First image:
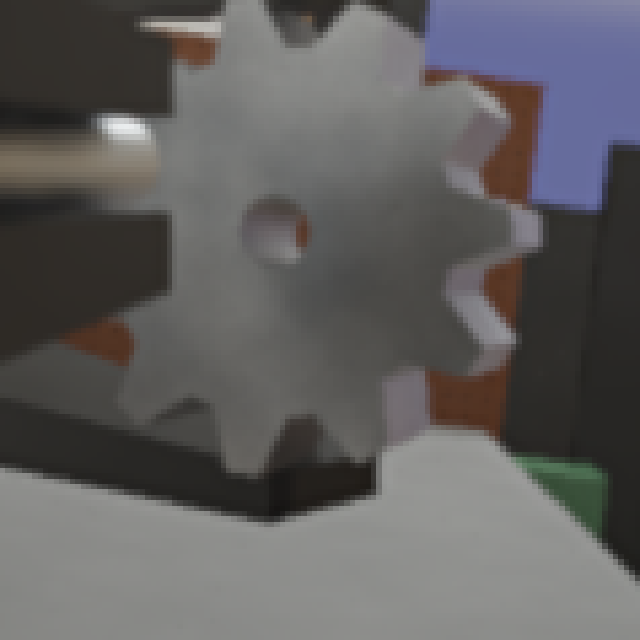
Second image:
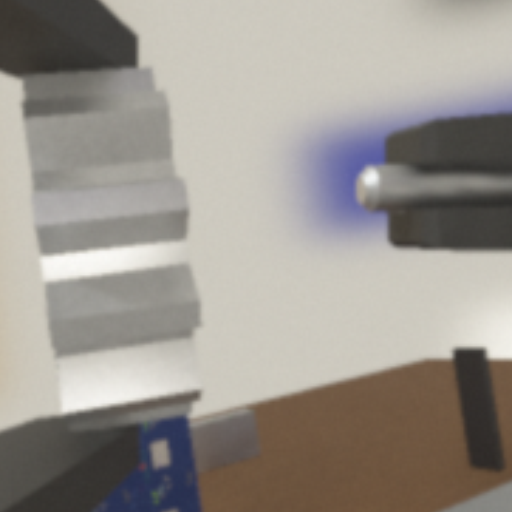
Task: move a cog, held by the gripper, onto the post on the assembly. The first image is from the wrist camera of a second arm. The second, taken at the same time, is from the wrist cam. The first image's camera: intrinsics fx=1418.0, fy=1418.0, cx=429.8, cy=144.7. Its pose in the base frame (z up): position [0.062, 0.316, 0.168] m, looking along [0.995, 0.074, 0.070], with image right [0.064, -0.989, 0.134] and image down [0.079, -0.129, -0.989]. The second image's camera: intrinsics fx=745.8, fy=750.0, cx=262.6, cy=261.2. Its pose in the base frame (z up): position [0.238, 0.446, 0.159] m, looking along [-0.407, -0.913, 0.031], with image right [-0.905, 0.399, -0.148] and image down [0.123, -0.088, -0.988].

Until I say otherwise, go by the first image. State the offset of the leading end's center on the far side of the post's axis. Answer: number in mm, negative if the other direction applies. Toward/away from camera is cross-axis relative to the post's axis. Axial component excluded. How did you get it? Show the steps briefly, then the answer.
The first image: leading end at (274, 230), post at (127, 164)
The second image: leading end at (168, 242), post at (360, 189)
Let g be the gap along the axis, d the offset away from the first image's camera, and s the offset downward in the first image
s ≈ 6.8 mm
In the first image it looks 14.7 mm out along the axis: 0.44 g - 0.9 d + 0.06 s = 14.7
In the second image it looks 28.0 mm out along the axis: 0.93 g - 0.37 d + 0.01 s = 28.0
Solving: g = 29.4 mm, d = -1.5 mm
So: -1.5
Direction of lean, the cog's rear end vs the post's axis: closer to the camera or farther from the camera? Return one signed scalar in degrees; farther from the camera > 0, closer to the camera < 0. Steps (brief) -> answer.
Leading end at (274, 230)
10 mm back along its center line: (306, 233)
If it were straight, that would be at (306, 226)
The difference has a component of 0.5 px farther from the camera
At about 8.71 px/mm, that's 0.5 / 8.71 = 0.1 mm
Its rear end leans asin(0.1 / 10) = 1° that way, so its leading end points closer to the camera
So: 1
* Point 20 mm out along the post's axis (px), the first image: (221, 165)
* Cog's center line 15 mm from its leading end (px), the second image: (63, 255)
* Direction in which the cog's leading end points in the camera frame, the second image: [0.96, -0.13, 0.24]
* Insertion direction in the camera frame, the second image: [0.97, -0.05, 0.24]
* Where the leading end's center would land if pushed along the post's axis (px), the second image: (357, 233)
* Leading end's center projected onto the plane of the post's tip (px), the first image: (147, 245)
